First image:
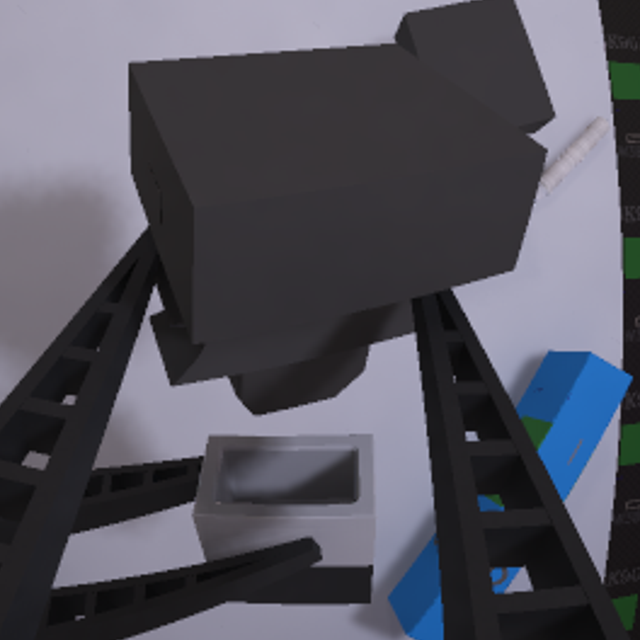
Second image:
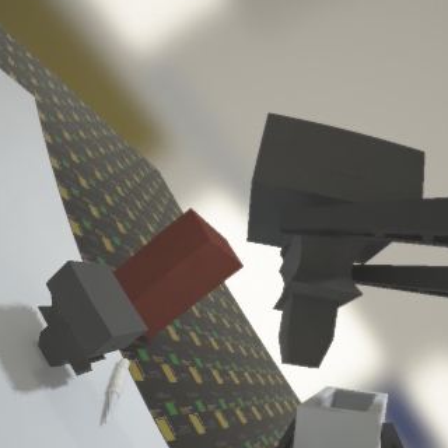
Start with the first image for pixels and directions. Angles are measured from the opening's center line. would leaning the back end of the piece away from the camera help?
yes
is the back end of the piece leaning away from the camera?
no
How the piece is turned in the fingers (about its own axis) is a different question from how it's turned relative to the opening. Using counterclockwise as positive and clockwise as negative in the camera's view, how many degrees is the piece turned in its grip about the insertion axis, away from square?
+24°
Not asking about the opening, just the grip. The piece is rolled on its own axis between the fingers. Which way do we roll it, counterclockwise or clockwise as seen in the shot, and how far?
Clockwise, 24°
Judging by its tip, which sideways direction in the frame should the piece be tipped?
Right
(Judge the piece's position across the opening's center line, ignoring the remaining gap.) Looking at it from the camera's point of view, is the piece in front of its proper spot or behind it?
behind
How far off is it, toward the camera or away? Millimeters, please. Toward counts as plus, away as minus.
-17 mm
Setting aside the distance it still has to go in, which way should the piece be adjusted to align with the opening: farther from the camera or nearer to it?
Nearer
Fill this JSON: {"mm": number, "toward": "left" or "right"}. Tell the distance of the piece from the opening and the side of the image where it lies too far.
{"mm": 2, "toward": "right"}
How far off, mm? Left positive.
-2 mm
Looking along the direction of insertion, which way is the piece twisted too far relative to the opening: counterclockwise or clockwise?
counterclockwise
